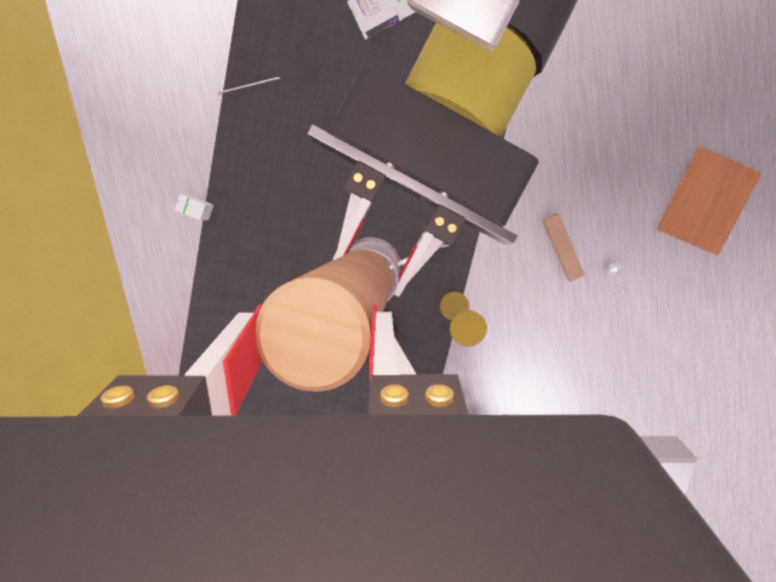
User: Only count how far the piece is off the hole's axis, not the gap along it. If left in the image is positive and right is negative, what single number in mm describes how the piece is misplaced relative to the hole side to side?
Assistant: +1.1 mm
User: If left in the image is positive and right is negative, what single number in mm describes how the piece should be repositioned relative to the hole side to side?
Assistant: -1.1 mm
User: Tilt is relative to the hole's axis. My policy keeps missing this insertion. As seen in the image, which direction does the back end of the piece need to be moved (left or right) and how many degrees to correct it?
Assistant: Right, 2 degrees
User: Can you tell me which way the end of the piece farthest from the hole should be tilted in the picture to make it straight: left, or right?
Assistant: Right
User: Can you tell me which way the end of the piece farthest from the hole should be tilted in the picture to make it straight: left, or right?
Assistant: Right
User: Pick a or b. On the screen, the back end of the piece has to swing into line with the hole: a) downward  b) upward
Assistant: a
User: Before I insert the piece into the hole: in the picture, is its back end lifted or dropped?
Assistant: Lifted
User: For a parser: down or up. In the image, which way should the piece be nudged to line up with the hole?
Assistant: down
